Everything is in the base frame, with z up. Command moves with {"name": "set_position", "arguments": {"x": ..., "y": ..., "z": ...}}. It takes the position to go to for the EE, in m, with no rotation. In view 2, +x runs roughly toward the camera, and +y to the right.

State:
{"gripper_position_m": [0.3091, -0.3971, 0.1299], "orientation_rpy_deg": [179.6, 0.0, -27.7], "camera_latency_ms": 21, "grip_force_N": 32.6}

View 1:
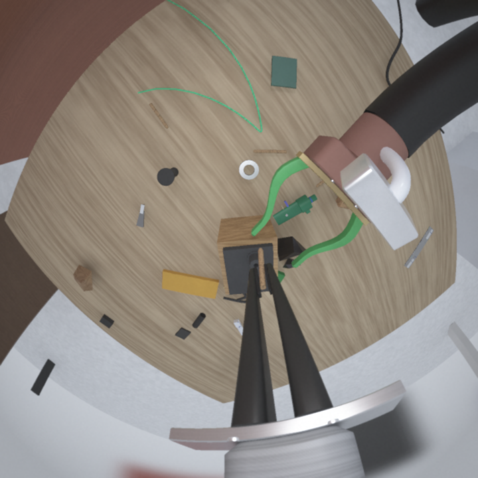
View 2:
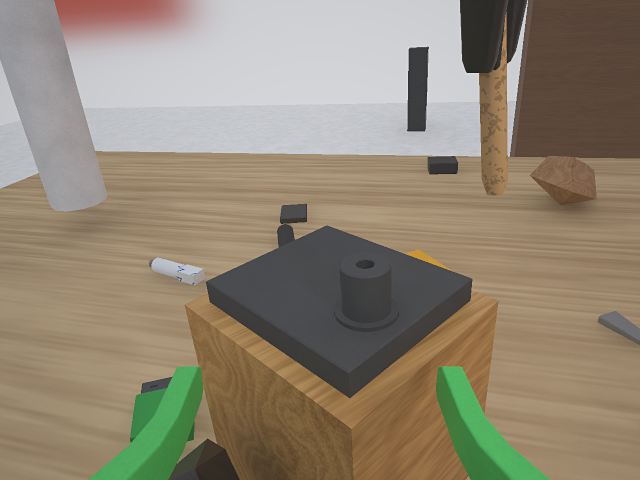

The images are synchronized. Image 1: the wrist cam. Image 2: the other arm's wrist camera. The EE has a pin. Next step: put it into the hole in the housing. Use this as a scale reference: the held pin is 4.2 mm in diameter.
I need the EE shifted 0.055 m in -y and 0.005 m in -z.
{"name": "set_position", "arguments": {"x": 0.3091, "y": -0.4521, "z": 0.1249}}
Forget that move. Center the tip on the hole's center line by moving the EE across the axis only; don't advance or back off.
{"name": "set_position", "arguments": {"x": 0.2843, "y": -0.4198, "z": 0.1299}}
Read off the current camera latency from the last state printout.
21 ms
